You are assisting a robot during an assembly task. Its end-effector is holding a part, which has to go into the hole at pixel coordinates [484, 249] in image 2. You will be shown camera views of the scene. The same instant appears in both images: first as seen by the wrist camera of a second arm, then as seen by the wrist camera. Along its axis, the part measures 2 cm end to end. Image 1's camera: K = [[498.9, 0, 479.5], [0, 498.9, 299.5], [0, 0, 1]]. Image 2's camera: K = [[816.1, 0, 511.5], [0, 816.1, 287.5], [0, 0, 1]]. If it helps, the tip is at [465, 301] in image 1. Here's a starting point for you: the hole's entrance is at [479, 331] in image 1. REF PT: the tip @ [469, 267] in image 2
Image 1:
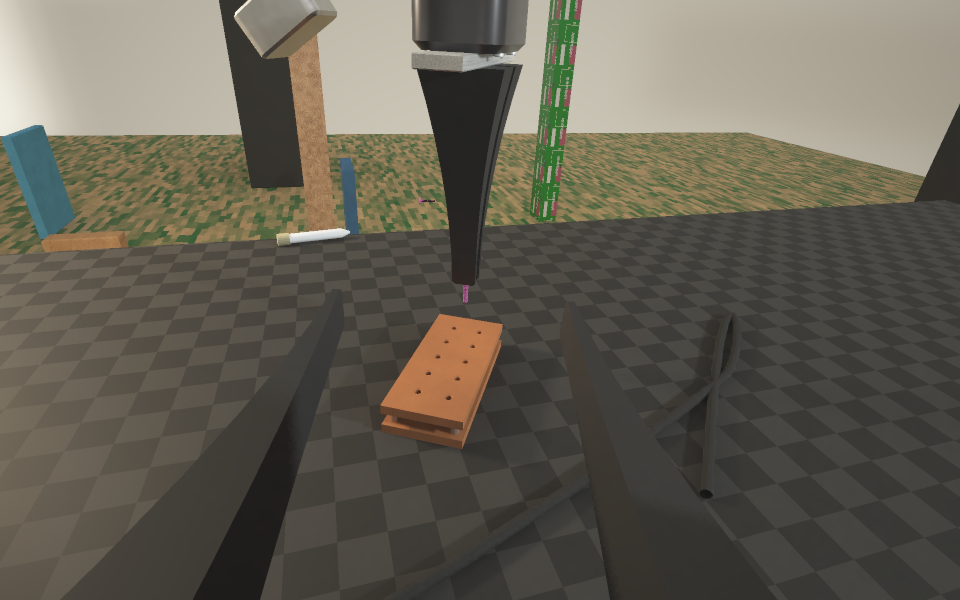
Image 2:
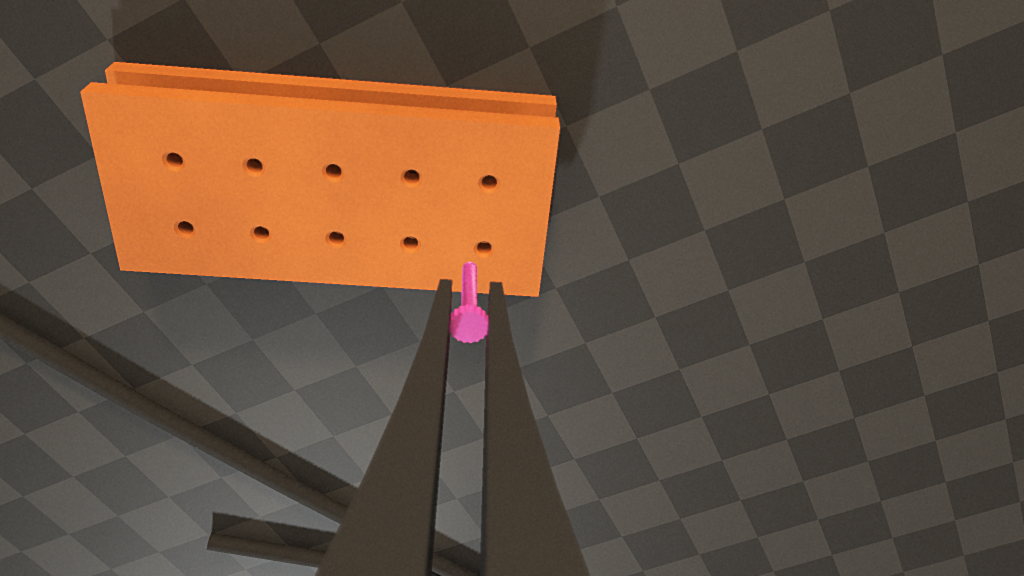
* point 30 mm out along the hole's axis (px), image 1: [481, 289]
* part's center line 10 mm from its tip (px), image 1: [465, 286]
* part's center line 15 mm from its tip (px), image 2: [469, 312]
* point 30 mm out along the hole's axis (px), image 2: [481, 329]
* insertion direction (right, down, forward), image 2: [-0.01, -0.57, 0.82]
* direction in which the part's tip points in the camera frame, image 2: [-0.03, -0.57, 0.82]
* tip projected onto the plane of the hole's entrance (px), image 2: [472, 213]
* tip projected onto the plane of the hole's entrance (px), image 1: [464, 331]
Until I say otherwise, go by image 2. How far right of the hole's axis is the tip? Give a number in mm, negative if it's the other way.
-2.9
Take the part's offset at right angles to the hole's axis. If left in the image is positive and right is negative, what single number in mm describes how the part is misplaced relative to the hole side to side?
+2.9 mm
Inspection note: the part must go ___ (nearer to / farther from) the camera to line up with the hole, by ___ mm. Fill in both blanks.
Farther from, 9.1 mm
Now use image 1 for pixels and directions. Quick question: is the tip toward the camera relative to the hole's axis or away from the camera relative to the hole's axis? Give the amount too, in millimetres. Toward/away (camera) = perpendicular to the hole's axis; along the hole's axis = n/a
toward, 1.0 mm
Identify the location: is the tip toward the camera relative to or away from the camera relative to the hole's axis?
toward
